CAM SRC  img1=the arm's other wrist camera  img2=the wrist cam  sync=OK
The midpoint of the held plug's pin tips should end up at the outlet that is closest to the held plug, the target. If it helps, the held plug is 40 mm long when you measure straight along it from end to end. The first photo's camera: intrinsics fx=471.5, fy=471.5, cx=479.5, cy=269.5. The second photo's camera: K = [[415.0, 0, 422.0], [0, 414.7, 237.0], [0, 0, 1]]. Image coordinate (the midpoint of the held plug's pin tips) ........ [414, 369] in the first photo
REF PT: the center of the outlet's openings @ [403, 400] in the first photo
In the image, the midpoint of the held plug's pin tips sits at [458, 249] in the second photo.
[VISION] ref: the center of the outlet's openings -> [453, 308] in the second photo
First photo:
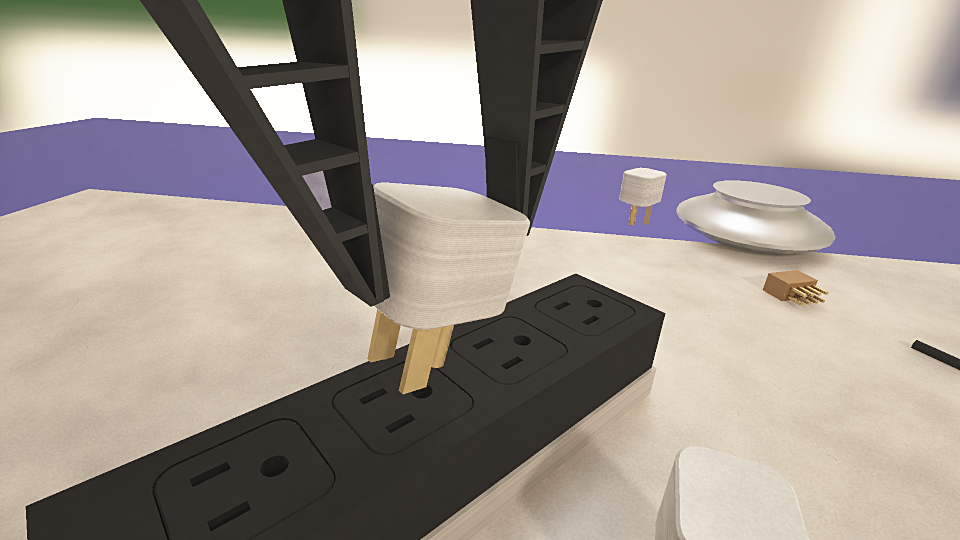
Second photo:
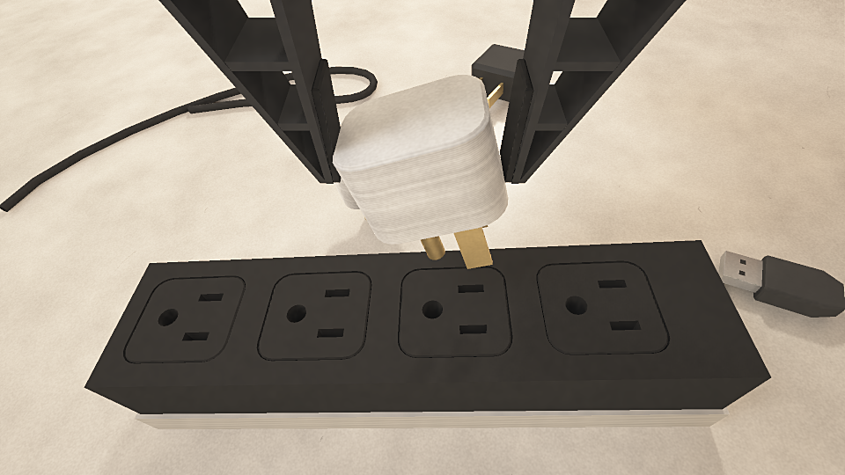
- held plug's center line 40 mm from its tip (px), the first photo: [453, 203]
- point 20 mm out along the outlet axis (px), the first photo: [401, 336]
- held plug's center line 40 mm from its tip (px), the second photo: [408, 119]
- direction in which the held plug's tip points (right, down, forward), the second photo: [0.30, 0.65, 0.70]
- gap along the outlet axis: 16 mm
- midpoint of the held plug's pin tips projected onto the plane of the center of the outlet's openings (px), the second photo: [460, 283]
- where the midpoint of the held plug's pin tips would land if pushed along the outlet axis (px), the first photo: [414, 422]
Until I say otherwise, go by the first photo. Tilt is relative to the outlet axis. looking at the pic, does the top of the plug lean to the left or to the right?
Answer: right
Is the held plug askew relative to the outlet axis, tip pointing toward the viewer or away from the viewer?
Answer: toward
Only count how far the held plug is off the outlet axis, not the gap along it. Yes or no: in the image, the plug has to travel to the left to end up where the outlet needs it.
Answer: Yes
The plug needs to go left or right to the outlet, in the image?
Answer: Left
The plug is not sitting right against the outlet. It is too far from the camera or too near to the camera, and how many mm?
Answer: Too near to the camera, by 8 mm.
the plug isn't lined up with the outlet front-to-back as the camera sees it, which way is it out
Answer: forward, toward the camera
